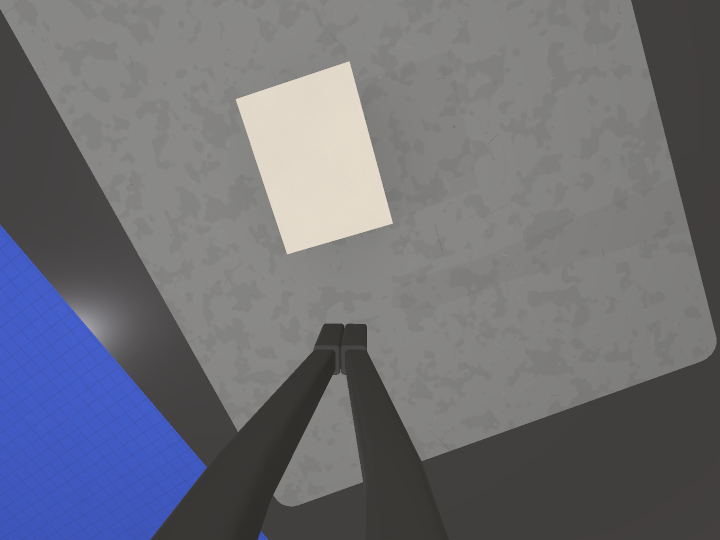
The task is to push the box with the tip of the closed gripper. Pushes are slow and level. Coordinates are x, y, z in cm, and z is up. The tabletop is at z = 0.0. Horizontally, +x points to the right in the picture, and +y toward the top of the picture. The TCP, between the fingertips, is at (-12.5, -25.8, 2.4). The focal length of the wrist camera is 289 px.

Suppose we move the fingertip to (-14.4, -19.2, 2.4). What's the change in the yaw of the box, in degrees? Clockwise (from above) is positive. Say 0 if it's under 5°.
22
